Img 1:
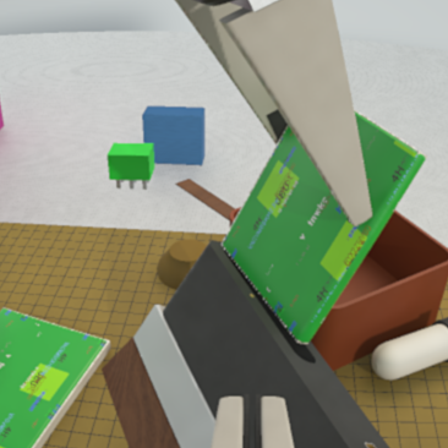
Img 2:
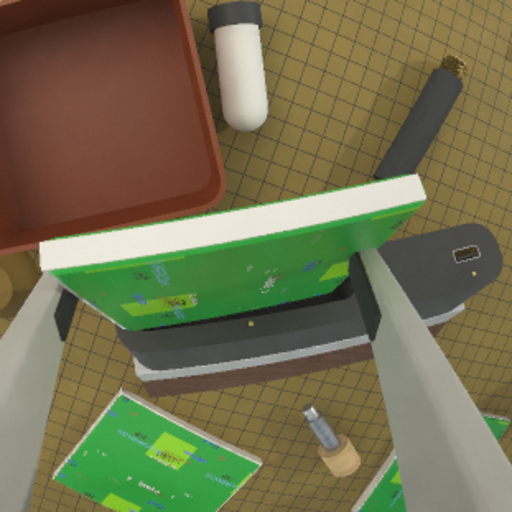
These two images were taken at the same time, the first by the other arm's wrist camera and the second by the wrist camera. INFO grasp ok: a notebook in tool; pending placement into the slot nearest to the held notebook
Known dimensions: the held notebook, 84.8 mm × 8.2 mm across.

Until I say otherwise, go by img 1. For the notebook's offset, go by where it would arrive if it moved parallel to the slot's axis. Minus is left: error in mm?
-5.4 mm
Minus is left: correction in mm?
5.4 mm
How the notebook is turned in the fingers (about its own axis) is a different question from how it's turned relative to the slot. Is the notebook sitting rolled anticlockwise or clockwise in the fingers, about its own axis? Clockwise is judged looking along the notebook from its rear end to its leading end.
Anticlockwise
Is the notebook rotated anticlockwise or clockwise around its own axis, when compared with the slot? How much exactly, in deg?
Anticlockwise, 2°
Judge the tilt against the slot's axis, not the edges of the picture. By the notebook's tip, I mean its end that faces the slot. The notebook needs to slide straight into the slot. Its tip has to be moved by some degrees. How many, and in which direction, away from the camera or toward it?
3 degrees, toward the camera.
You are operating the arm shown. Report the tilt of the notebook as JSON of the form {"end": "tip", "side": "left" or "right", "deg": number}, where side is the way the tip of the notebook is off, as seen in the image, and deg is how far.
{"end": "tip", "side": "right", "deg": 5}
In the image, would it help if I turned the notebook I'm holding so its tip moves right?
No
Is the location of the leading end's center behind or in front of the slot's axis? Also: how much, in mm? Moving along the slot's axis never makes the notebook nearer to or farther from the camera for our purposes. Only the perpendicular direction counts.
Behind, 4.3 mm
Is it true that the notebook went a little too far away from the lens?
Yes
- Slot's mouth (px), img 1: [266, 301]
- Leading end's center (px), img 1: [260, 290]
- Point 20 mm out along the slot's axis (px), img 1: [289, 269]
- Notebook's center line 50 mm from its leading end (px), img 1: [311, 205]
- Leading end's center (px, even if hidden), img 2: [229, 304]
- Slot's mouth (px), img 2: [246, 300]
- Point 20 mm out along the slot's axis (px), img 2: [249, 285]
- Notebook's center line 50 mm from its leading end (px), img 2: [234, 276]
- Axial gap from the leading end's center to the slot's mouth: 1.4 mm
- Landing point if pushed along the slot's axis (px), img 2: [229, 305]
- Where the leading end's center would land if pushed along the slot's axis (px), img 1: [259, 292]
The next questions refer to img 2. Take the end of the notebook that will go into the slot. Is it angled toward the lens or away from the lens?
Away from the lens
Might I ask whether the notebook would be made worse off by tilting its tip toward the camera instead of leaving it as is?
No
